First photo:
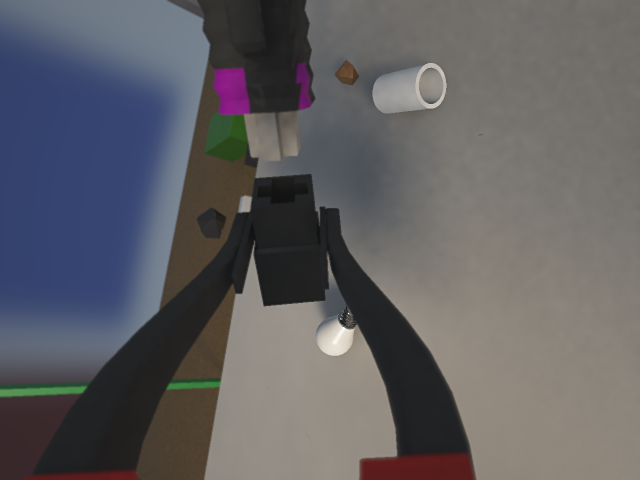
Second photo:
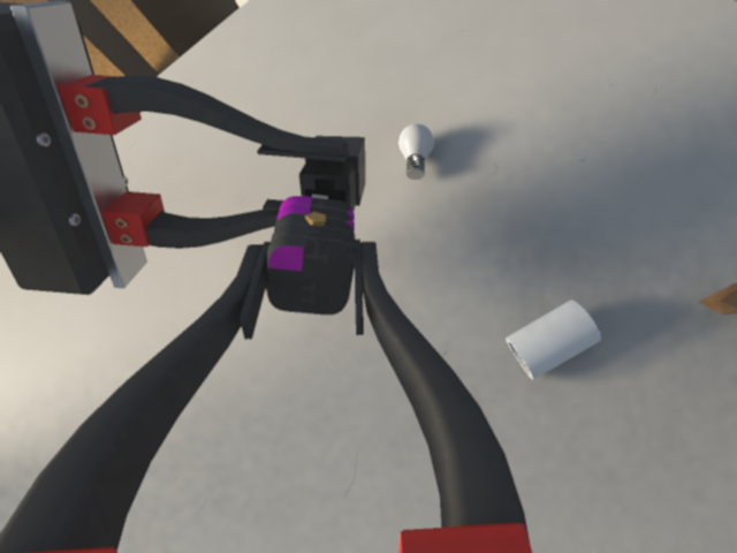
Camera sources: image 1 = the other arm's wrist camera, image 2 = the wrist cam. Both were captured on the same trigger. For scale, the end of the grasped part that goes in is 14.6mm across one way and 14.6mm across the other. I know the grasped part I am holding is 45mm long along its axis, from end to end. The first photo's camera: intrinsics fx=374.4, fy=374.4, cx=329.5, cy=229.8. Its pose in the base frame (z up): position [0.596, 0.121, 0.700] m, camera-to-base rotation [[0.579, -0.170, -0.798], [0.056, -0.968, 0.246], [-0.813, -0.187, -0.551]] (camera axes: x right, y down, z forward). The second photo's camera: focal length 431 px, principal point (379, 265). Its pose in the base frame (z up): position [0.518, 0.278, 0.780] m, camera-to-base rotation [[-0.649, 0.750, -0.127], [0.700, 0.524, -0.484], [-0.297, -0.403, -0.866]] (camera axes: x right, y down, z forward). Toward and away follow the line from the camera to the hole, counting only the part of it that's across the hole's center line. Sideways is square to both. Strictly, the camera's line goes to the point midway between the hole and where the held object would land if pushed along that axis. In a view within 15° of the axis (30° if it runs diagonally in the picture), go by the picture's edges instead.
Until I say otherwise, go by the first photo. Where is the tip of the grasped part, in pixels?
(276, 154)
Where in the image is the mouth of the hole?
(282, 189)
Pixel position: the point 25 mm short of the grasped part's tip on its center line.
(264, 67)
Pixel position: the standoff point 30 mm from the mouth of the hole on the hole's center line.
(271, 98)
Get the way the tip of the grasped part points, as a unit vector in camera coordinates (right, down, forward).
[0.06, 0.88, 0.47]
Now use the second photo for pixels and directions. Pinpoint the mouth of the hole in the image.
(325, 198)
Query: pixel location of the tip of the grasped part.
(318, 212)
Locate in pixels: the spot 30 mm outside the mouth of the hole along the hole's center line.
(309, 237)
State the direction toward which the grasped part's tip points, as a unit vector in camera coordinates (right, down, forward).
[-0.06, -0.56, 0.83]
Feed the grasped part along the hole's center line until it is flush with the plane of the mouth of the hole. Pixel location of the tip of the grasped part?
(324, 197)
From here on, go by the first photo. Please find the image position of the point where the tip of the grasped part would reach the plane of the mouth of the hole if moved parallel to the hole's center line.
(280, 190)
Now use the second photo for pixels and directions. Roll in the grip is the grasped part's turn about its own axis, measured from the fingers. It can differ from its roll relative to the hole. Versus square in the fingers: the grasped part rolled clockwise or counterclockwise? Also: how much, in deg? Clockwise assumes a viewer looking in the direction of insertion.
clockwise, 9°
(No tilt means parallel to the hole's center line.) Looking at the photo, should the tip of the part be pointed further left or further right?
It should be pointed further right.
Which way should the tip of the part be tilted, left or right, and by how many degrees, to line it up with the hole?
Right, 7 degrees
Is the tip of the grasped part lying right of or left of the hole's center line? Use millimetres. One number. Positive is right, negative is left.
-0.5
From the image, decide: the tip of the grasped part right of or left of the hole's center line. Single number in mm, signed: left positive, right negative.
0.5
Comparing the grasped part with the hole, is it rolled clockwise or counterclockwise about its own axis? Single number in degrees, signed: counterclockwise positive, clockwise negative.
-9
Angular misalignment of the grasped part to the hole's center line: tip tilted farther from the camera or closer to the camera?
farther
